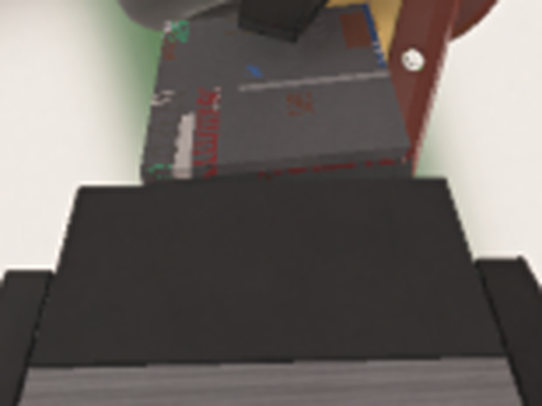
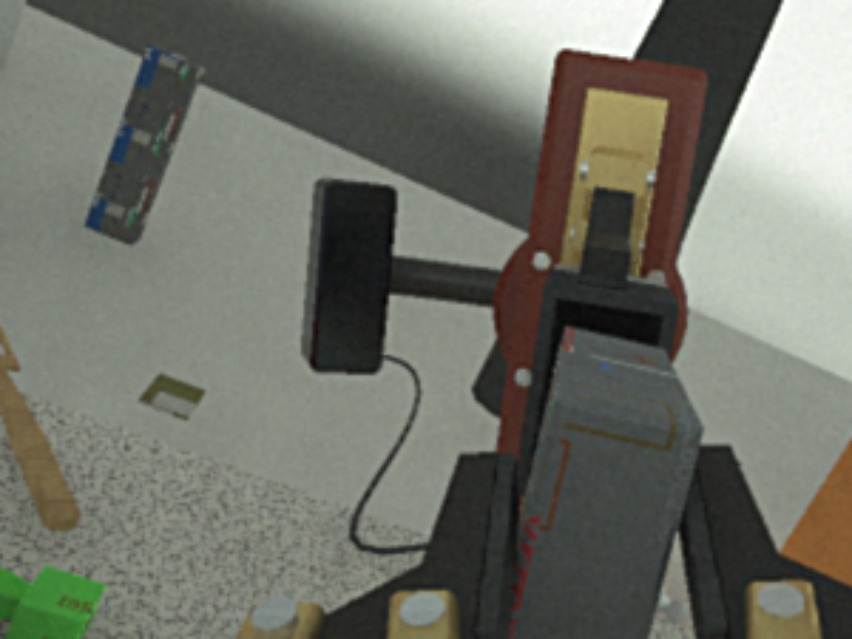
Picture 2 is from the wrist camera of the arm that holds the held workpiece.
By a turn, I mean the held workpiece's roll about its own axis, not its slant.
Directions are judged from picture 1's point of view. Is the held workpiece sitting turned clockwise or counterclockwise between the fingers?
Counterclockwise

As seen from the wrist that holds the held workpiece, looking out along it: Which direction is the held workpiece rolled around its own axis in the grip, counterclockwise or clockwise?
Clockwise

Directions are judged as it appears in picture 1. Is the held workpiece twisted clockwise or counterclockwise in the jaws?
Counterclockwise

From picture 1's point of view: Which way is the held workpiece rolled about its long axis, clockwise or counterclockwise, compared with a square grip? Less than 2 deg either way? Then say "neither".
Counterclockwise
